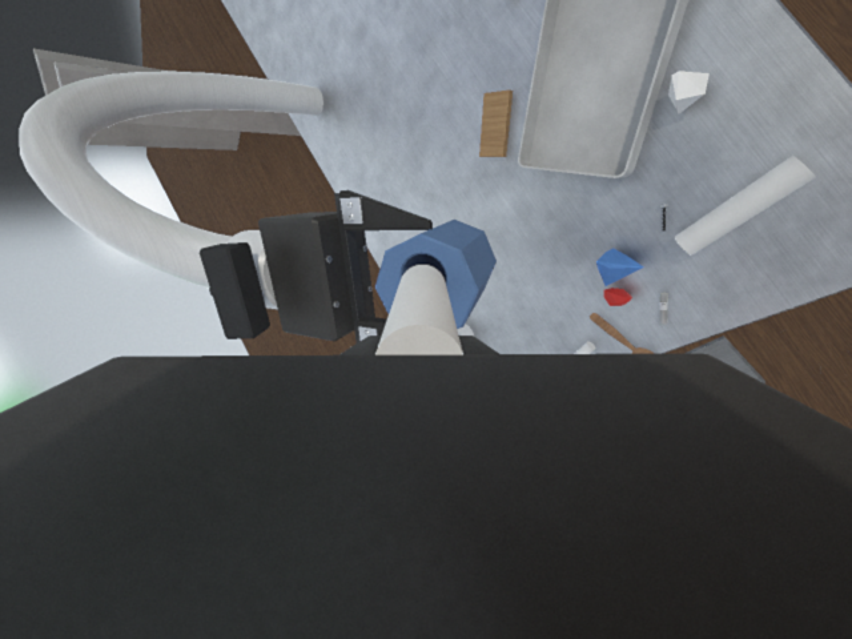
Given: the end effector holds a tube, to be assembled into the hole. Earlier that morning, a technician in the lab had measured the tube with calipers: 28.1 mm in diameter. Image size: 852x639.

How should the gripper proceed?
Swing the tube's rear end 18° left and 4° down in the image, pivoting on its tip. Move the tube 0.19 cm left and 0.44 cm up in the image. Then push it straight in.
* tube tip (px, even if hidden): (422, 287)
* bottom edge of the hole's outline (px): (423, 299)
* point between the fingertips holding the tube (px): (420, 340)
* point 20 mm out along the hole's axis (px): (412, 286)
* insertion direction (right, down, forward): [0.31, -0.36, 0.88]
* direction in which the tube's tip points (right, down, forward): [0.00, -0.31, 0.95]
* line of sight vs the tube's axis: 13°
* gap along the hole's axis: 0.65 cm
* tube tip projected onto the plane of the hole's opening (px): (426, 284)
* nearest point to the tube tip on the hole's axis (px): (419, 280)
